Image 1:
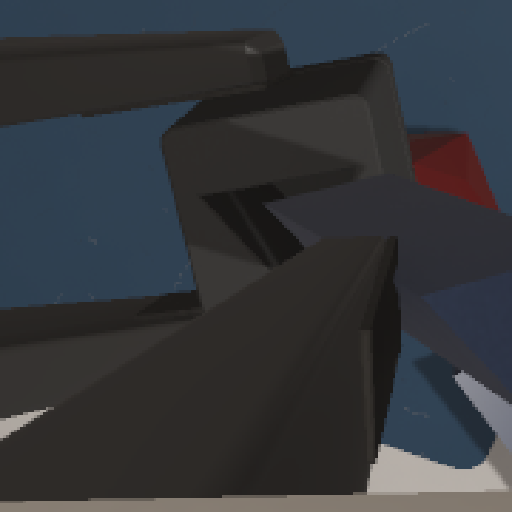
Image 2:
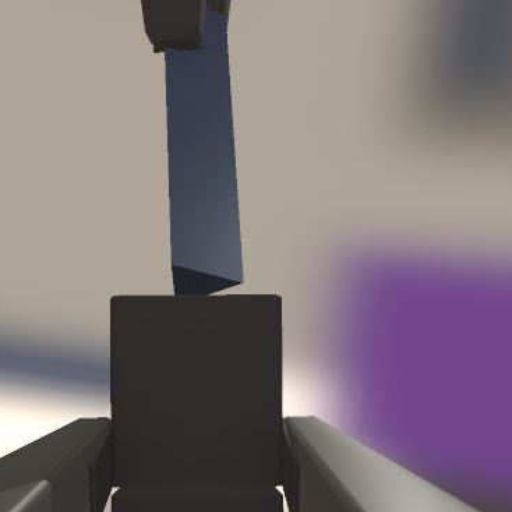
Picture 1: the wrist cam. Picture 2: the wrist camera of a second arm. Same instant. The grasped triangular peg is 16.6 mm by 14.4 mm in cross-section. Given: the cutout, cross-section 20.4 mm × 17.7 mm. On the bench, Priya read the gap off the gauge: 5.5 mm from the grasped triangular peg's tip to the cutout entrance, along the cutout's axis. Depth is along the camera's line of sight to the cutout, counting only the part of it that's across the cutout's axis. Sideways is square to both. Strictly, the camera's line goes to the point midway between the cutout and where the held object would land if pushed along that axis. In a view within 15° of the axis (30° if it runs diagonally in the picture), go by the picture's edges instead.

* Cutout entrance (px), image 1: (286, 225)
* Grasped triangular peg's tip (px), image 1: (335, 224)
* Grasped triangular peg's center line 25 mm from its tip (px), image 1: (385, 250)
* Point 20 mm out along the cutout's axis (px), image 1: (264, 265)
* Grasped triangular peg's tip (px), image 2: (196, 284)
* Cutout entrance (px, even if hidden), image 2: (197, 306)
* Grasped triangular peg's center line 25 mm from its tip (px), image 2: (192, 183)
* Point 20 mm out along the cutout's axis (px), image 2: (196, 204)
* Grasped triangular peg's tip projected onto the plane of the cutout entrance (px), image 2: (197, 311)
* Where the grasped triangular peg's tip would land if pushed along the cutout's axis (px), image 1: (339, 214)

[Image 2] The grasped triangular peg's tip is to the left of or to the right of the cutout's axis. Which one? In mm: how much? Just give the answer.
0.1 mm left

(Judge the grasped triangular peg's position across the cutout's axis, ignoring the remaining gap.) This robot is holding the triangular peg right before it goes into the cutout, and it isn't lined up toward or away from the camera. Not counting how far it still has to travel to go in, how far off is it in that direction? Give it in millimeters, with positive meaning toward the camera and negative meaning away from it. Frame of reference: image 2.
-7.1 mm

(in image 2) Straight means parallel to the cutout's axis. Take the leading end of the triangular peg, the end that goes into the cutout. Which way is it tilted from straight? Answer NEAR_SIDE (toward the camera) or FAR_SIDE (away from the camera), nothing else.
NEAR_SIDE

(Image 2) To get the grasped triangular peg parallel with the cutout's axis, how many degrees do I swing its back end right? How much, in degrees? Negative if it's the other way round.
2

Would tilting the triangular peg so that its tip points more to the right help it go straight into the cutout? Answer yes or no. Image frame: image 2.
no

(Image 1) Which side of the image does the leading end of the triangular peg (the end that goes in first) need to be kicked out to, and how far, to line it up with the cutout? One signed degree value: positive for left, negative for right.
-14°

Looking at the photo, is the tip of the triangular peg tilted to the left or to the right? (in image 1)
To the left.

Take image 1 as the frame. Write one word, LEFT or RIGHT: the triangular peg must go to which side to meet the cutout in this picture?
LEFT
